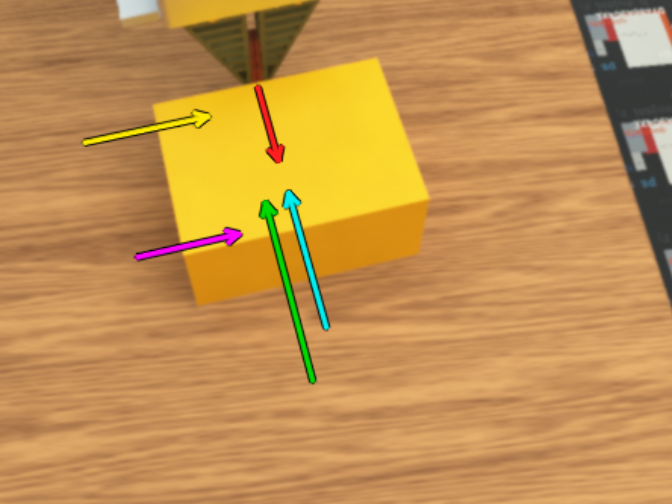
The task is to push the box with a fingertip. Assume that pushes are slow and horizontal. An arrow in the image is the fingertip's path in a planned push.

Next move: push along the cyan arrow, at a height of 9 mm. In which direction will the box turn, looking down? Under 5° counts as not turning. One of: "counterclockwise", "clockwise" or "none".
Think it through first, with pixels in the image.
The push goes from (326, 327) to (288, 193).
In the image, it goes mostly up.
The center of mass is at (288, 180). Projected to the push's height, it's at (289, 197).
The push's line passes through the center of mass.
Pushing up, through the center of mass, slides it with almost no turn.
Answer: none
